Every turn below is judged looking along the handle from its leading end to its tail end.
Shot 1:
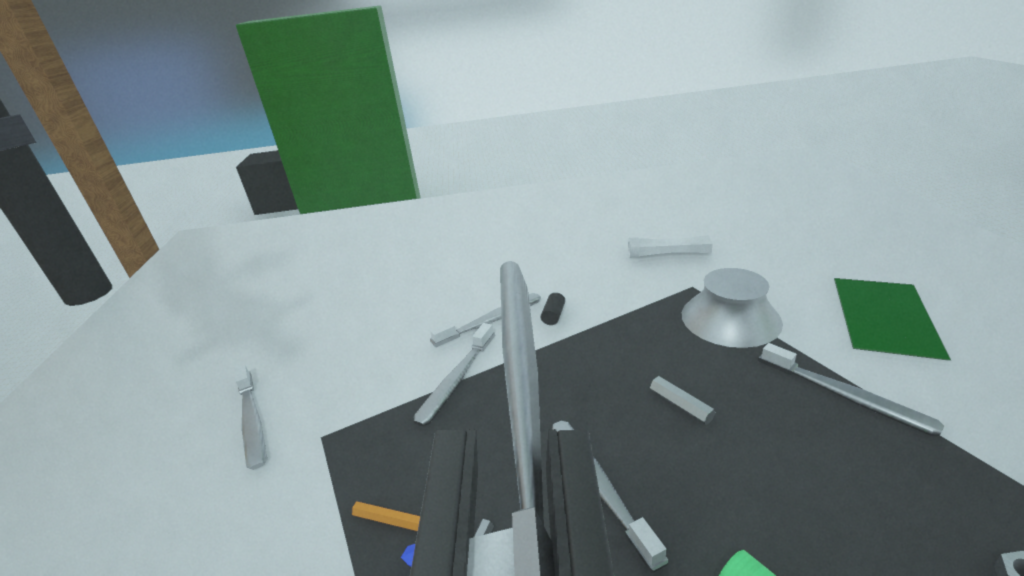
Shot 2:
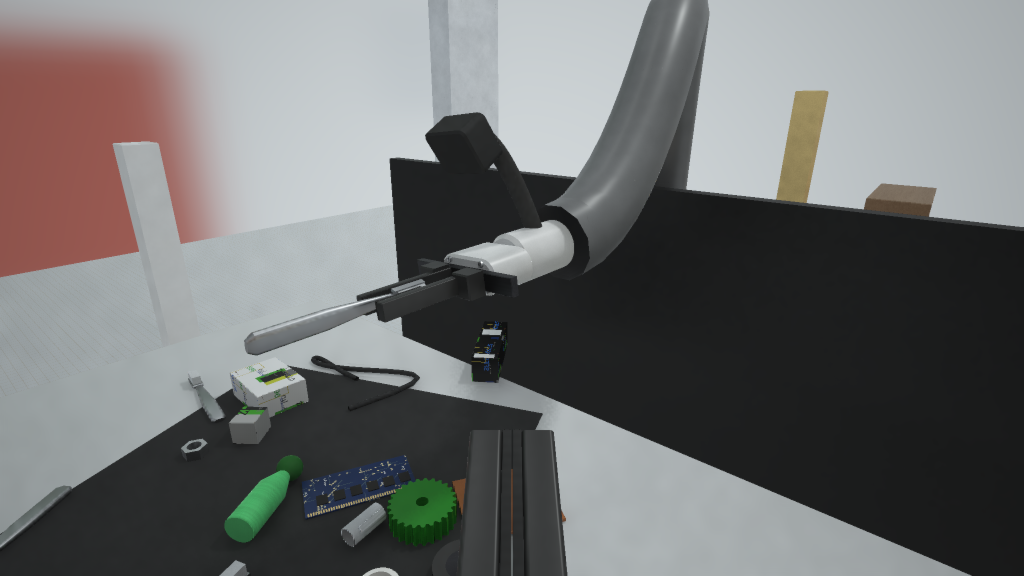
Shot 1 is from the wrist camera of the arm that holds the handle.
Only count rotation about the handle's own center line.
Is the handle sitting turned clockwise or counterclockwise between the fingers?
clockwise
